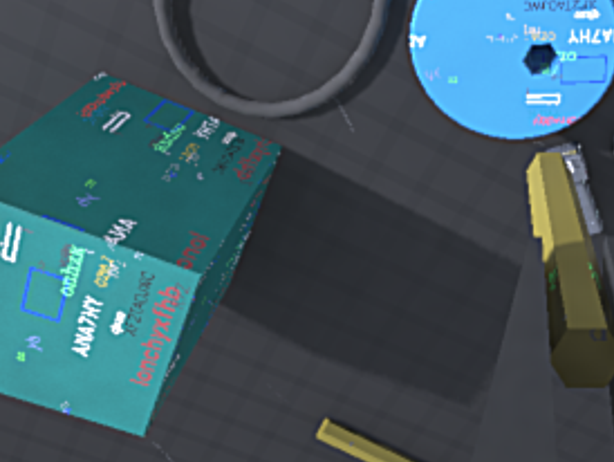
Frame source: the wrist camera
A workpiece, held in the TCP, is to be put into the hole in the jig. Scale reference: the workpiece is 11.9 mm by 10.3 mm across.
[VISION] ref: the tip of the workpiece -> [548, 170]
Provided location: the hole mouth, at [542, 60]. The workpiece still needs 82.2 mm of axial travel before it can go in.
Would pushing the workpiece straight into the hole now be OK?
No. Swing the workpiece's rear end 2 degrees left and 11 degrees away from the camera, pivoting on its tip. Then push it straight in.
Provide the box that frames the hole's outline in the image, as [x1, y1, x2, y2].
[524, 44, 559, 75]
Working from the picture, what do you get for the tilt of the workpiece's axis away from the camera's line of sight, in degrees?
19
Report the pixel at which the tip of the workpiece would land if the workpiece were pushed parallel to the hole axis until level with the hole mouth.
[541, 60]
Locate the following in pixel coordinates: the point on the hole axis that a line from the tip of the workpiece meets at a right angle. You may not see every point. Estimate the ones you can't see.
[550, 171]
